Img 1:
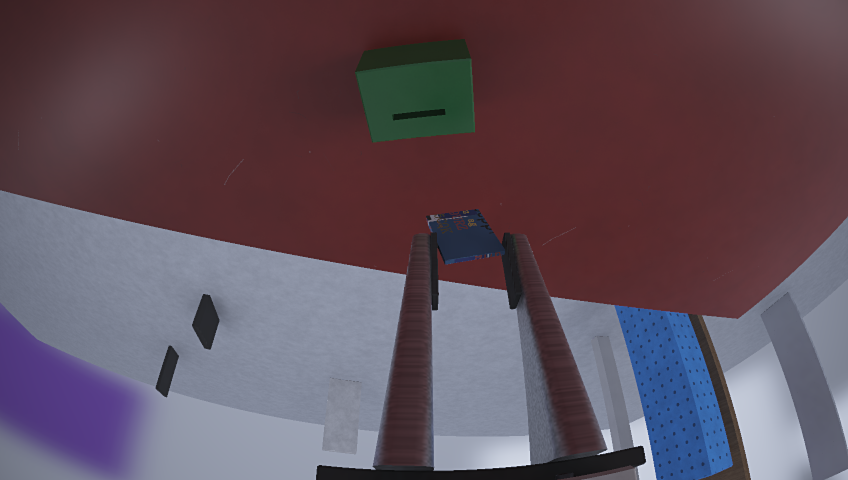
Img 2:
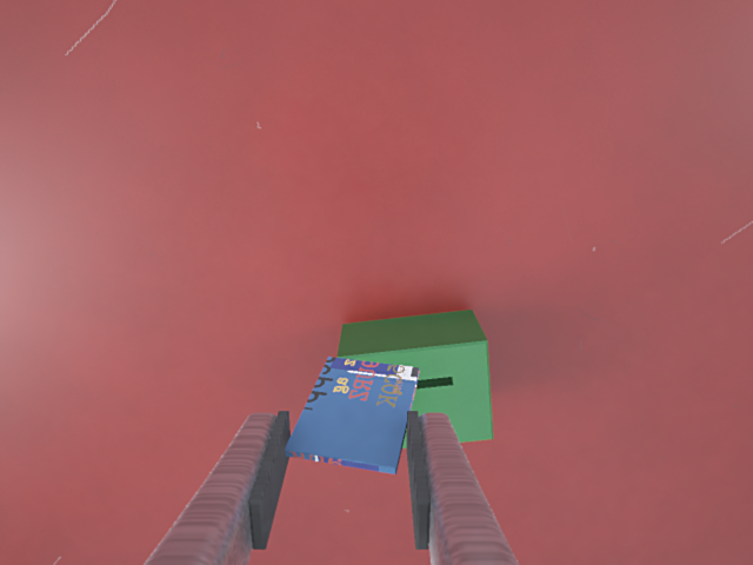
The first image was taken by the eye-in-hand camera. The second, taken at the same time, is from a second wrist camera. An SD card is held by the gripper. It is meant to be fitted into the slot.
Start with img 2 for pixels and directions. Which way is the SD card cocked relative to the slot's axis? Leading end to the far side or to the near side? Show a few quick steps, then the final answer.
Leading end at (373, 364)
30 mm back along its center line: (341, 454)
If it were straight, that would be at (372, 432)
The difference has a component of 24.5 px to the far side
At about 4.16 px/mm, that's 24.5 / 4.16 = 5.9 mm
Its back end leans asin(5.9 / 30) = 11° that way, so its leading end points to the near side
Final answer: Near side
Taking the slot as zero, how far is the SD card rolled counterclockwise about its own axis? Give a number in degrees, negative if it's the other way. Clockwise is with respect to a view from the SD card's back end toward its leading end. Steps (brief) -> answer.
Across its leading end, its midline runs from (329, 359) to (419, 370)
Matched to the slot, that would run from (329, 363) to (419, 366)
So it's rolled about 7° clockwise
Final answer: -7
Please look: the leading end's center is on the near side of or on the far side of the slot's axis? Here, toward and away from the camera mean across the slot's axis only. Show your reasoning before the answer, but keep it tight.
Img 2: leading end at (373, 364), slot at (417, 384)
Img 1: leading end at (452, 214), slot at (418, 114)
Let g be the gap along the axis, d the offset away from img 2's camera, and s the offset to the right in img 2
s ≈ -12.5 mm
In img 2 it looks -6.6 mm out along the axis: 0.49 g + 0.87 d + 0.06 s = -6.6
In img 1 it looks 42.9 mm out along the axis: 0.48 g - 0.87 d + 0.1 s = 42.9
Solving: g = 39.5 mm, d = -29.0 mm
Final answer: Near side
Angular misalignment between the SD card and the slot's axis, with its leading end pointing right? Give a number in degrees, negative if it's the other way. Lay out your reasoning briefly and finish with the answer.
Leading end at (373, 364)
30 mm back along its center line: (341, 454)
If it were straight, that would be at (372, 432)
The difference has a component of 33.9 px left
At about 4.82 px/mm, that's 33.9 / 4.82 = 7.0 mm
Its back end leans asin(7.0 / 30) = 13° that way, so its leading end points right
Final answer: 13
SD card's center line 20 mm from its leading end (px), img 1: (466, 239)
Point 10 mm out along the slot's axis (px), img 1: (418, 124)
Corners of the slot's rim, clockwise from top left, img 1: (391, 114), (444, 108), (445, 114), (393, 120)
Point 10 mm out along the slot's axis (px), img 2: (419, 399)
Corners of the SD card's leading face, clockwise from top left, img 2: (328, 356), (419, 367), (419, 373), (329, 362)
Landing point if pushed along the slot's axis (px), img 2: (374, 310)
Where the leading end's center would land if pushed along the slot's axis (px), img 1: (448, 161)
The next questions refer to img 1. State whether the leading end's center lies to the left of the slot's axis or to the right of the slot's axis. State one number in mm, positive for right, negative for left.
13.6
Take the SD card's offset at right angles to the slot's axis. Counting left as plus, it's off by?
-13.6 mm
